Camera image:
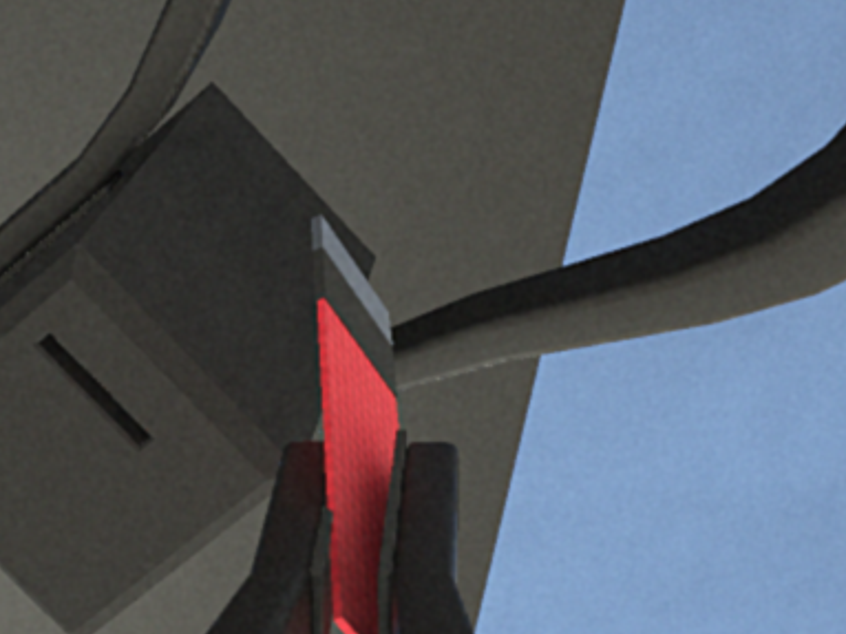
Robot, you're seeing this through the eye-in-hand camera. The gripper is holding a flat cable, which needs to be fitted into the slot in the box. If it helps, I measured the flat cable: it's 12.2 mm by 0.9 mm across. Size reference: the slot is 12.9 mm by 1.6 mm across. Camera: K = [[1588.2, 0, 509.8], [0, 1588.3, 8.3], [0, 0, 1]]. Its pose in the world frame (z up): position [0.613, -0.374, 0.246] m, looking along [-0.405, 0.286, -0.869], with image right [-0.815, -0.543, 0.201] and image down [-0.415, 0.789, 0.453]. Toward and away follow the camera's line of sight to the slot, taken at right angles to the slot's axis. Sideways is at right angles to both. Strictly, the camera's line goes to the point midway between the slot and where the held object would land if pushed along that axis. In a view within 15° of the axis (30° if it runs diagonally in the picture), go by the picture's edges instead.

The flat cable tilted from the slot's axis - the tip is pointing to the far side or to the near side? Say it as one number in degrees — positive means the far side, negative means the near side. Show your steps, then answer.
Tip at [350, 266]
30 mm back along its center line: [374, 560]
If it were straight, that would be at [279, 451]
The difference has a component of 70.3 px to the far side
At about 13.56 px/mm, that's 70.3 / 13.56 = 5.2 mm
Its tail end leans asin(5.2 / 30) = 10° that way, so its tip points to the near side
Answer: -10

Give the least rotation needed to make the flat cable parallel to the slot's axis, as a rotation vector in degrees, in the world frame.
[8, 19, -2]

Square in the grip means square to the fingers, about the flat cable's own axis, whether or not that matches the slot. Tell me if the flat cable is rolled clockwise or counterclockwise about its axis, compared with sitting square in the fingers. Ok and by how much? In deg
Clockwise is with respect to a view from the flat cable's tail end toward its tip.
25° counterclockwise

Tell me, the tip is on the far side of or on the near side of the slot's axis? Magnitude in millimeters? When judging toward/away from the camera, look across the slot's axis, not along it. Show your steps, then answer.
Tip at [350, 266], slot at [93, 391]
Gap along the axis ≈ 3.1 mm
Pushed straight in, it lands at [356, 252]
Its miss has a component of 244.2 px to the near side
Scale that way ≈ 10.53 px/mm
Offset = 244.2 / 10.53 = 23.2 mm
Answer: 23.2 mm to the near side

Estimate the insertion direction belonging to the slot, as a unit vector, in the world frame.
[-0.34, 0.05, -0.94]

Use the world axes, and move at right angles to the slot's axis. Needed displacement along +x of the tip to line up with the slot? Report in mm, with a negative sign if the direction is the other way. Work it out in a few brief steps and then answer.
Move right ≈ -14.2 mm, along [-0.94, -0.09, 0.33]
Move to the far side ≈ 23.2 mm, along [-0.06, 0.99, 0.08]
x: -14.2 × -0.94 + 23.2 × -0.06 = 12.0 mm
Answer: 12.0

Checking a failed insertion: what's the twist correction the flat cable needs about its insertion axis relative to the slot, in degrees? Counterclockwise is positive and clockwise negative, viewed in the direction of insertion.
16°

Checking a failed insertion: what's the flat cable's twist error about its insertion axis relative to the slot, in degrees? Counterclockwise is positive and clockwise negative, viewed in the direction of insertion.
-16°

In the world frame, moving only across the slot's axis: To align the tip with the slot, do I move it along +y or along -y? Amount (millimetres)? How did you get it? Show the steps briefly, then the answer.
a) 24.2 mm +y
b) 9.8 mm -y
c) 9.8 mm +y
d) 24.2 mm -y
Move right ≈ -14.2 mm, along [-0.94, -0.09, 0.33]
Move to the far side ≈ 23.2 mm, along [-0.06, 0.99, 0.08]
y: -14.2 × -0.09 + 23.2 × 0.99 = 24.2 mm
Answer: a

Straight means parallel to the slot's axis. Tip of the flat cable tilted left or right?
Left

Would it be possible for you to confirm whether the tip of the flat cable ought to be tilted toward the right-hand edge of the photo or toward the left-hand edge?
It ought to be tilted toward the right-hand edge.

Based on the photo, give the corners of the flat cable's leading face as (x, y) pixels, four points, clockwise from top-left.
[311, 218], [321, 214], [388, 312], [379, 316]

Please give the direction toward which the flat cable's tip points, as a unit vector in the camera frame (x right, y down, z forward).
[-0.14, -0.52, 0.84]

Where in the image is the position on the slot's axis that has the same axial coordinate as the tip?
[82, 408]

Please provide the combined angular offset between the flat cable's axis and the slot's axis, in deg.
21
